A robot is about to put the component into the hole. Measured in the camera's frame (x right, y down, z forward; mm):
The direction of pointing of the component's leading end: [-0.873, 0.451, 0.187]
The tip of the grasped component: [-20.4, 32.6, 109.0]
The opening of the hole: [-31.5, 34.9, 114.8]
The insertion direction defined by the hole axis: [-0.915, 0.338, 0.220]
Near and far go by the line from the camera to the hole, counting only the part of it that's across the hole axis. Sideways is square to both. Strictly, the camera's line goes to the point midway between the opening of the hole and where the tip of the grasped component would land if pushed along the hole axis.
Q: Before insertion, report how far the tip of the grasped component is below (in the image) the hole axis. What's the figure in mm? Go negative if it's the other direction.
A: +2.3
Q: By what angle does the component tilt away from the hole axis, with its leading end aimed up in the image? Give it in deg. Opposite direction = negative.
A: -7.2
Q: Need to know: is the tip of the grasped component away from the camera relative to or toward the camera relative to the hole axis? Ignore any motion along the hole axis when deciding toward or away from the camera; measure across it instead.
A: Toward
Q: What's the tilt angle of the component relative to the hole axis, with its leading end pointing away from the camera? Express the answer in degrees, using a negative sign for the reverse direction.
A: -0.3
